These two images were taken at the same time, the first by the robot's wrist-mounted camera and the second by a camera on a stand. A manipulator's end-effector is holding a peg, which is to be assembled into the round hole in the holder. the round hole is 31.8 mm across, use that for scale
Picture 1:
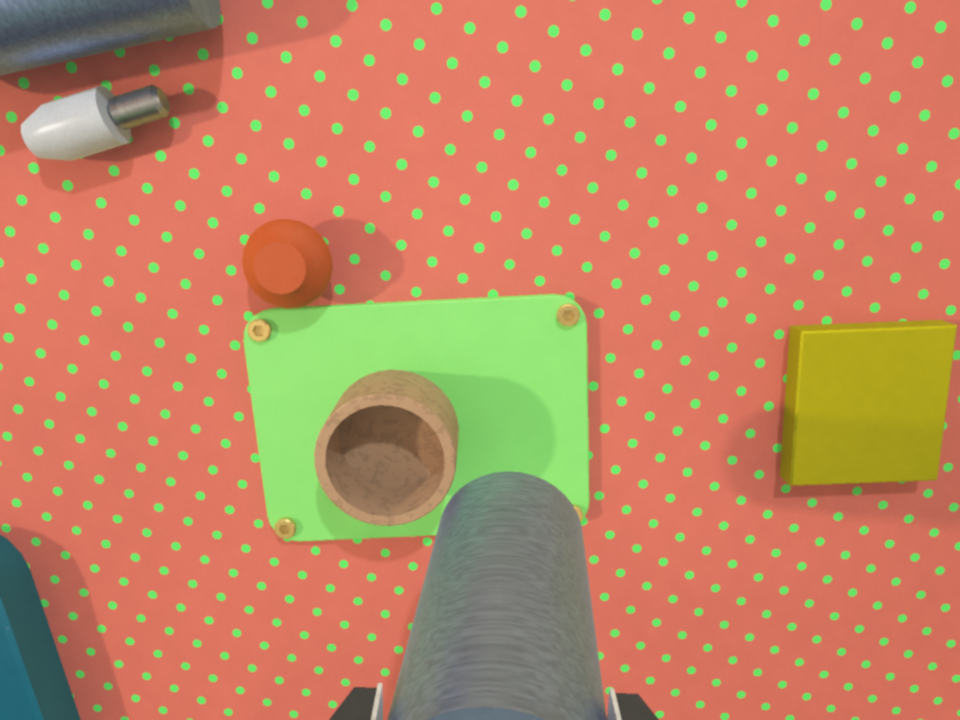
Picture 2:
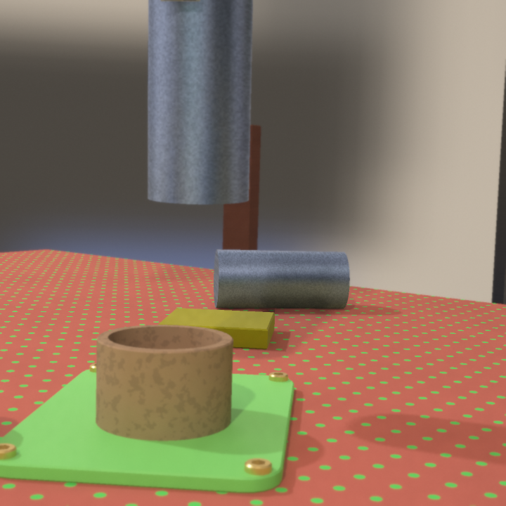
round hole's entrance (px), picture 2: [165, 337]
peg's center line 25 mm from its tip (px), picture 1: [505, 605]
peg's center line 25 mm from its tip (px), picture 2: [199, 117]
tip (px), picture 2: [198, 198]
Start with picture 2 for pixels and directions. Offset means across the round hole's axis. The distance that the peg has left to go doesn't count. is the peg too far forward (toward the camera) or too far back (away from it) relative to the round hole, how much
too far back, 30.7 mm
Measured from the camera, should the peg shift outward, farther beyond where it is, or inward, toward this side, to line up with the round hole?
Inward
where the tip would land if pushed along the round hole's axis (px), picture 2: [195, 318]
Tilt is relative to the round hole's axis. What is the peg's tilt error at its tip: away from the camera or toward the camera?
The tip is off by 3.9° away from the camera.
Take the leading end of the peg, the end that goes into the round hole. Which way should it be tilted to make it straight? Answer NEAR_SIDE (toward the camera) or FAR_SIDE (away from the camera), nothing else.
NEAR_SIDE
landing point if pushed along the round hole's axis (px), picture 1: [504, 468]
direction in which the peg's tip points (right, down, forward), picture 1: [0.07, -0.26, 0.96]
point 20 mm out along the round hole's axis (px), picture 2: [167, 265]
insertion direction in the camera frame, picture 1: [0.00, -0.26, 0.97]
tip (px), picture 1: [510, 538]
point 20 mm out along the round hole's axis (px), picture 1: [374, 494]
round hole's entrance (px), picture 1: [385, 461]
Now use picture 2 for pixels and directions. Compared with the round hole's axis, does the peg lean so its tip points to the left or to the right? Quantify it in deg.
right, 0.7 degrees
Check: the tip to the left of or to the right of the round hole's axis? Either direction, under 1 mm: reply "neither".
right
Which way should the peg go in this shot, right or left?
It should go left.
